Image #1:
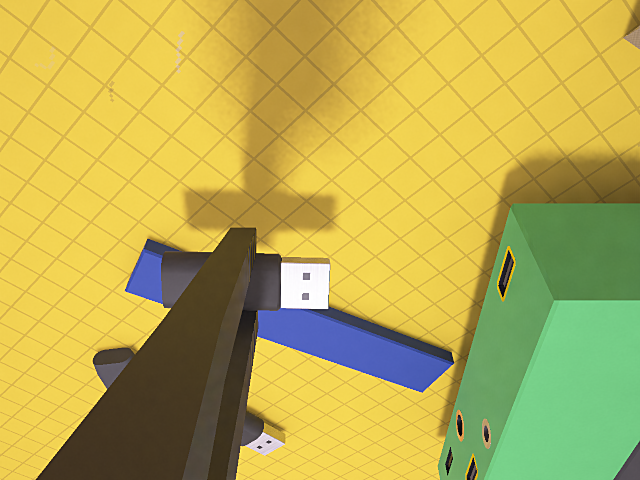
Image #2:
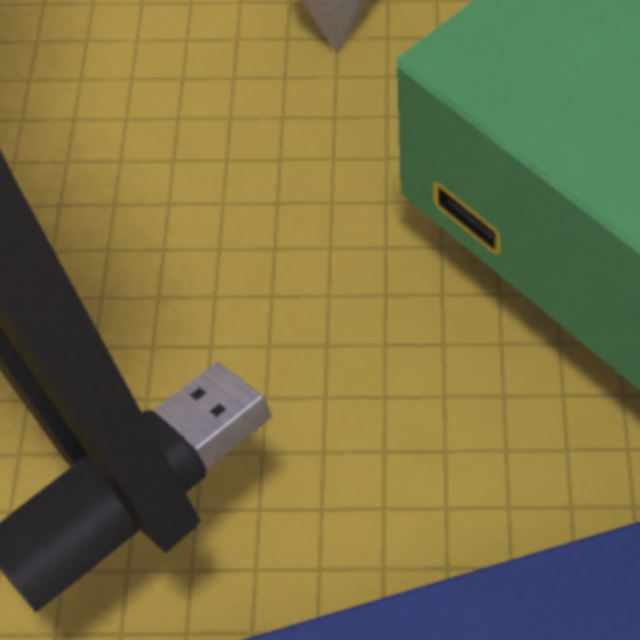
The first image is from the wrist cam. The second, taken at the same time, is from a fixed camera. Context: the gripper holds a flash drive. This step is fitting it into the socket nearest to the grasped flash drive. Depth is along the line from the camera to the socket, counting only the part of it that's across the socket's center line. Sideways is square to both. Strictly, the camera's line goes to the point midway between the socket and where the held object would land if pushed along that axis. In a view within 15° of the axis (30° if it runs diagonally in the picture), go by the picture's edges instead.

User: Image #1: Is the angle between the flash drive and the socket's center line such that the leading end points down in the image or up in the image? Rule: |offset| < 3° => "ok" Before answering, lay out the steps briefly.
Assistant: Leading end at (329, 283)
30 mm back along its center line: (207, 280)
If it were straight, that would be at (207, 283)
The difference has a component of 2.6 px up in the image
At about 4.08 px/mm, that's 2.6 / 4.08 = 0.6 mm
Its tail end leans asin(0.6 / 30) = 1° that way, so its leading end points down in the image
=> ok

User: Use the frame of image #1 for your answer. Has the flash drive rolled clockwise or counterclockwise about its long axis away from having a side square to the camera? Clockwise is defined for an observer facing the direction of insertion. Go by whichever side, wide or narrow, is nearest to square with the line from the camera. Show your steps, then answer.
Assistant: Across its leading end, its midline runs from (328, 305) to (330, 260)
Square to the camera, that would run from (328, 307) to (329, 259)
So it's rolled about 21° clockwise
=> Clockwise

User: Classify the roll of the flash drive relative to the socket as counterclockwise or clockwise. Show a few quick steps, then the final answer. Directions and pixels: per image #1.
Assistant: Across its leading end, its midline runs from (328, 305) to (330, 260)
Matched to the socket, that would run from (327, 300) to (330, 265)
So it's rolled about 22° counterclockwise
=> Counterclockwise

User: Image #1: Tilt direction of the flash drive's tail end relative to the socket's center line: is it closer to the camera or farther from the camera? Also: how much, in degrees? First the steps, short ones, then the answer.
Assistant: If it were straight, the flash drive would be seen about 88° from end-on
It's seen about 86° from end-on
Its tail end leans 88 - 86 = 2° closer to the camera, so its leading end points farther from the camera
=> Closer, 2°

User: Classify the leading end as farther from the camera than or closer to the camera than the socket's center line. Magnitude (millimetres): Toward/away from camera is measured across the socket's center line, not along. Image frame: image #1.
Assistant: Closer, 2.8 mm

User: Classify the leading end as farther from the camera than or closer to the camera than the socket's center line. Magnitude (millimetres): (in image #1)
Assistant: Closer, 2.8 mm

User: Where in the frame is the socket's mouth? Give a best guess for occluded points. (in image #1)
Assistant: (505, 274)

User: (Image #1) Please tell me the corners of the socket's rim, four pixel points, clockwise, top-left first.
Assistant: (508, 249), (514, 262), (503, 298), (498, 285)

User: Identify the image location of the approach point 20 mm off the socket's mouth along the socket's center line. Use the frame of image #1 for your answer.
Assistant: (426, 274)

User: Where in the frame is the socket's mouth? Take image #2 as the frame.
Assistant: (466, 218)

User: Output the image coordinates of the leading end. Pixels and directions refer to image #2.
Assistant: (245, 388)

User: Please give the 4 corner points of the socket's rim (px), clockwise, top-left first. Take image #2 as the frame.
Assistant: (438, 185), (496, 232), (495, 250), (438, 204)

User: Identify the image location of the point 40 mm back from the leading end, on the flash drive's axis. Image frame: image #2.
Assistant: (7, 575)

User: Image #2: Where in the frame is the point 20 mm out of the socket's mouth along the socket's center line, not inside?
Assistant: (373, 296)

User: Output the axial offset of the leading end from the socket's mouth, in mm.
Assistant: 44.9 mm

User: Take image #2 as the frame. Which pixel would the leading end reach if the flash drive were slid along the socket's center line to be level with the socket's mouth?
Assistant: (466, 204)

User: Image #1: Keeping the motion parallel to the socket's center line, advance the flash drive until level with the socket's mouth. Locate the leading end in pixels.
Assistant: (510, 283)
